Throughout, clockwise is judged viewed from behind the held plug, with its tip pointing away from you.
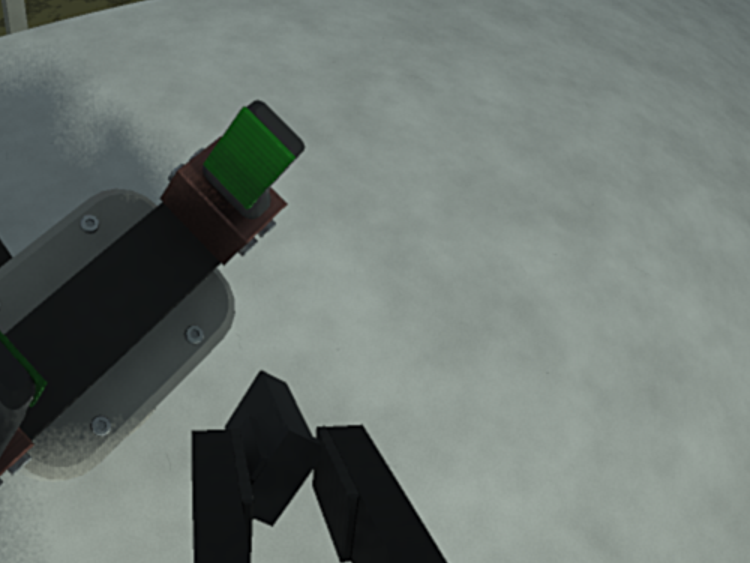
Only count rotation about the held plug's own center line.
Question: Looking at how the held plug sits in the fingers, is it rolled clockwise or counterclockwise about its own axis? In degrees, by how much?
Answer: Clockwise, 30°
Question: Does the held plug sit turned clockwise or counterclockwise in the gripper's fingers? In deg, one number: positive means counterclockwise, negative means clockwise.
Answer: -30
